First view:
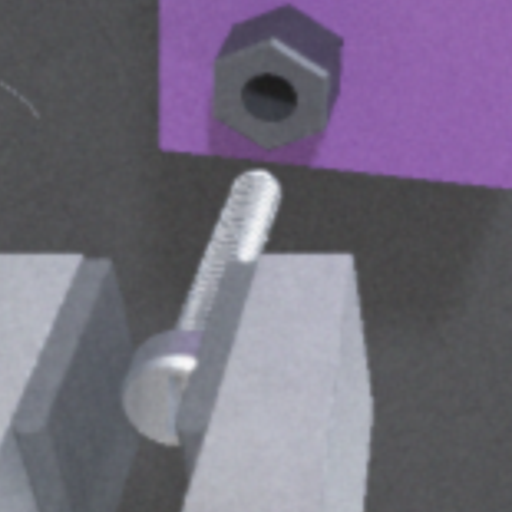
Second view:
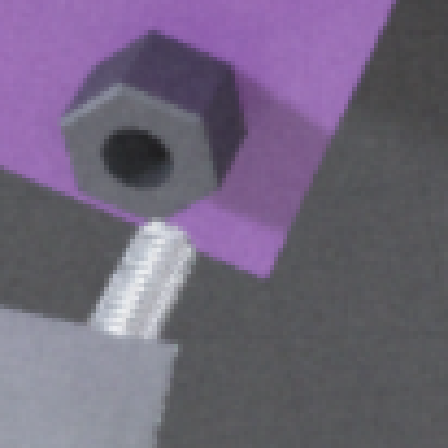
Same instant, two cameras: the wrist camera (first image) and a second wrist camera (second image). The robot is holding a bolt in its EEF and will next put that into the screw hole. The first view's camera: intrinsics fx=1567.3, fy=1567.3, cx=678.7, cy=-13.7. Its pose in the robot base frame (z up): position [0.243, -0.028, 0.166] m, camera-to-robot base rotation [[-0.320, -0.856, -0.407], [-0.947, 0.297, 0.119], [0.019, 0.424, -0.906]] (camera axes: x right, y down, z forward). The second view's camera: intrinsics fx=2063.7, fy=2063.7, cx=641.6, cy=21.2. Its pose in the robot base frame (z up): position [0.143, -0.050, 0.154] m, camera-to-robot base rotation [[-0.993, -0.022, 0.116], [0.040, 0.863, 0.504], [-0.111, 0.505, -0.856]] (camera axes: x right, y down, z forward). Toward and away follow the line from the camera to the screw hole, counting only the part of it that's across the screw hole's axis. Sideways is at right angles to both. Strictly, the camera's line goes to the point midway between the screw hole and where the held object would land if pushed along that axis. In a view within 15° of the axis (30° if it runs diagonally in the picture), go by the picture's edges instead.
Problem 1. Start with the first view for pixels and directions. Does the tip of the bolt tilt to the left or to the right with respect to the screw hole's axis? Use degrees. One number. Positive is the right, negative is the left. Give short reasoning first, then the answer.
Tip at (257, 190)
20 mm back along its center line: (199, 344)
If it were straight, that would be at (194, 342)
The difference has a component of 4.8 px to the right
At about 14.38 px/mm, that's 4.8 / 14.38 = 0.3 mm
Its back end leans asin(0.3 / 20) = 1° that way, so its tip points to the left
Answer: -1

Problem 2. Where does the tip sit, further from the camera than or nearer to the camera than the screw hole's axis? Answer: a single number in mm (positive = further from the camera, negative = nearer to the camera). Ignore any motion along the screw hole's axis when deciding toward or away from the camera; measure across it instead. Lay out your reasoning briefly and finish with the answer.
The first view: tip at (257, 190), screw hole at (269, 97)
The second view: tip at (165, 247), screw hole at (137, 159)
Let g be the gap along the axis, d the offset away from the first view's camera, and s the offset to the right in the first view
s ≈ 2.1 mm
In the first view it looks 7.3 mm out along the axis: 0.53 g + 0.85 d - 0.01 s = 7.3
In the second view it looks 4.2 mm across the axis (right is positive): 0.98 d + 0.2 s = 4.2
Solving: g = 7.6 mm, d = 3.9 mm
Answer: 3.9

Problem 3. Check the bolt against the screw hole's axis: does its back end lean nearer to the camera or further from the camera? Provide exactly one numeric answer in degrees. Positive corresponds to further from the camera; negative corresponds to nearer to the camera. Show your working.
Tip at (257, 190)
20 mm back along its center line: (199, 344)
If it were straight, that would be at (194, 342)
The difference has a component of 0.2 px nearer to the camera
At about 11.28 px/mm, that's 0.2 / 11.28 = 0.0 mm
Its back end leans asin(0.0 / 20) = 0° that way
Answer: 0
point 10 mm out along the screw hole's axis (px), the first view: (242, 158)
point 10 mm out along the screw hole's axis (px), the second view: (84, 251)
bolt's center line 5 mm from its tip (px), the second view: (140, 296)
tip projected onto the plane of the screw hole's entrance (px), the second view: (202, 175)
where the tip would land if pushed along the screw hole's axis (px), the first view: (277, 141)

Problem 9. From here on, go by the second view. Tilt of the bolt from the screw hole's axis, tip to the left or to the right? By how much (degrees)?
0°

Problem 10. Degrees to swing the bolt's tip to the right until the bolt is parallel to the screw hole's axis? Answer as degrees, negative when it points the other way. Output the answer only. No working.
0
